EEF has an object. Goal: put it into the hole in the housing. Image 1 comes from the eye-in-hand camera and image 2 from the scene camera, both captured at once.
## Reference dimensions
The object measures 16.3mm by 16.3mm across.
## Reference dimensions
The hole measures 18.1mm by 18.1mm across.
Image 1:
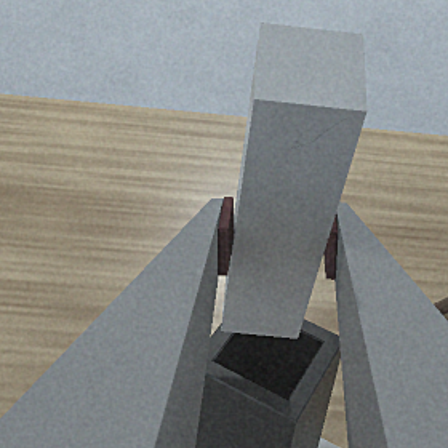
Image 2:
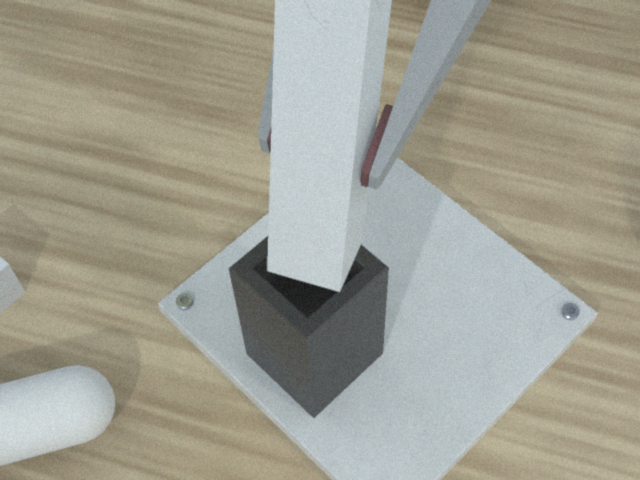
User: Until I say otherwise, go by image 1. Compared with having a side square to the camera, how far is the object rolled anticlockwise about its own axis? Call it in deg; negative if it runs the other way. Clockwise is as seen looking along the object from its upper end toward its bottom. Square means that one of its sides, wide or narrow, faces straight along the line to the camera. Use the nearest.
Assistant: 8

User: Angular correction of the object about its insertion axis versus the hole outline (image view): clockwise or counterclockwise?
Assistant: clockwise

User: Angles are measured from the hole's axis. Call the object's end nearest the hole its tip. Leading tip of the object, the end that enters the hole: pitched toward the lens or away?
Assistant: Away

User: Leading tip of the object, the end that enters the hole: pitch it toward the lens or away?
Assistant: Toward the lens

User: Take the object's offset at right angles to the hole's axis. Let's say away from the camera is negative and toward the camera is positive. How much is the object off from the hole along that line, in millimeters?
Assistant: -2.9 mm
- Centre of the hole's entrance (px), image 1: [269, 350]
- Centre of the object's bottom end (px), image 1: [261, 300]
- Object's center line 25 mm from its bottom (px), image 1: [274, 237]
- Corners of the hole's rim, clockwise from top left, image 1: [253, 307], [322, 341], [287, 398], [213, 360]
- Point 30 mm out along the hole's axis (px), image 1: [287, 251]
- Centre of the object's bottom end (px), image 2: [315, 255]
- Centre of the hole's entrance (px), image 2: [308, 267]
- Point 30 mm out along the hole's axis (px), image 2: [303, 194]
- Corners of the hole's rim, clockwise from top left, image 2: [252, 267], [309, 219], [364, 266], [307, 316]
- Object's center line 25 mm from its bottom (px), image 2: [322, 168]
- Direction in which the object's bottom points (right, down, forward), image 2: [-0.06, 0.71, 0.70]
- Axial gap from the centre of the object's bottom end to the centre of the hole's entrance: 12.1 mm
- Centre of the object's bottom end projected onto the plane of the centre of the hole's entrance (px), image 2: [317, 282]
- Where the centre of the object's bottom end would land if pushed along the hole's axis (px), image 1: [255, 337]

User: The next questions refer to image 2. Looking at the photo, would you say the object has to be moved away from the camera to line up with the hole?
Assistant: Yes

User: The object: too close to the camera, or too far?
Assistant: Too close

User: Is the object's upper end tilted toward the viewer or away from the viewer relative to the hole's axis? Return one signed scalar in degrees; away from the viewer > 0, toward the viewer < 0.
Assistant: 14

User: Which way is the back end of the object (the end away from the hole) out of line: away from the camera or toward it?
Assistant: Away from the camera
